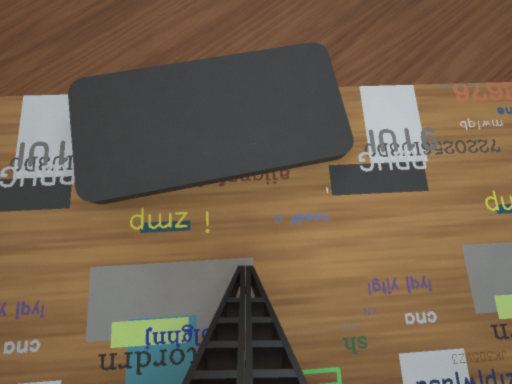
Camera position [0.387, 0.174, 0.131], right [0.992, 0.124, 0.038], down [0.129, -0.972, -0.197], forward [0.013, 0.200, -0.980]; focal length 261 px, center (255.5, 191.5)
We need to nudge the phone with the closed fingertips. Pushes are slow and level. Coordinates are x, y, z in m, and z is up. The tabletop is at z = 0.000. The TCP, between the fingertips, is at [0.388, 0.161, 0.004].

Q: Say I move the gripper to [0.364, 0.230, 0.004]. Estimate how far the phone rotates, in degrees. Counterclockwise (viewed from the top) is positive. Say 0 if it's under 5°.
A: 0

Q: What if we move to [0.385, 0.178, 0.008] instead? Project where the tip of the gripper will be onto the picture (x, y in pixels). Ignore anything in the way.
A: [243, 234]
